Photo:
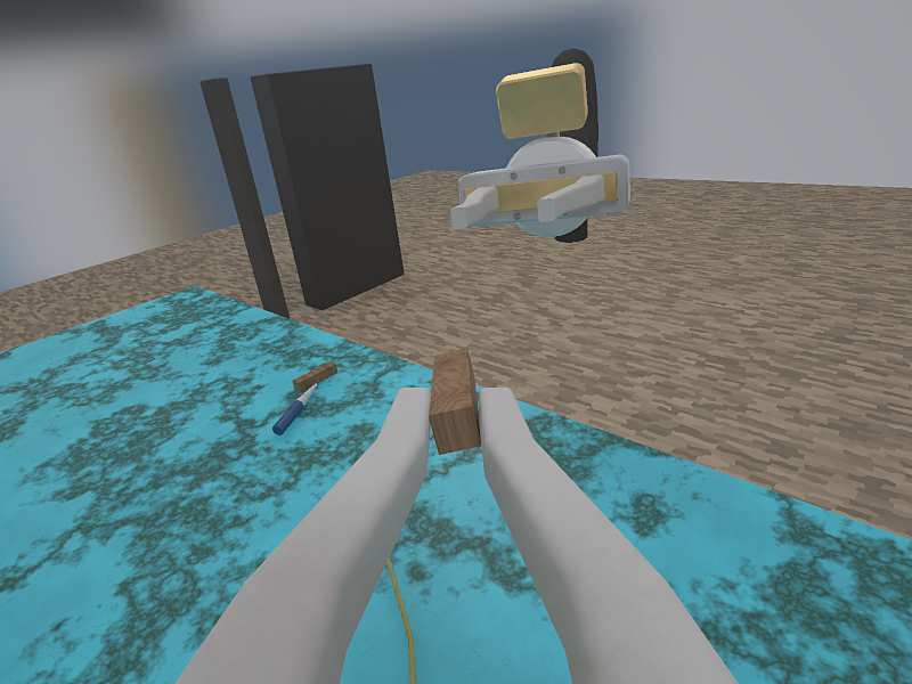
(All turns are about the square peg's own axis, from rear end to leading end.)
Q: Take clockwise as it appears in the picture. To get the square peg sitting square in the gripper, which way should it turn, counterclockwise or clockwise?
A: clockwise

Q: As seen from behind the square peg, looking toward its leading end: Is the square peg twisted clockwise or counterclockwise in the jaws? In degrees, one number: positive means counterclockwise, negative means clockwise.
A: 13

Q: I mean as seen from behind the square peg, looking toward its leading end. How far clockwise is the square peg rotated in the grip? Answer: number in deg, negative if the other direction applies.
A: -13

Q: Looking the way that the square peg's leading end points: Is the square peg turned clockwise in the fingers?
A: no
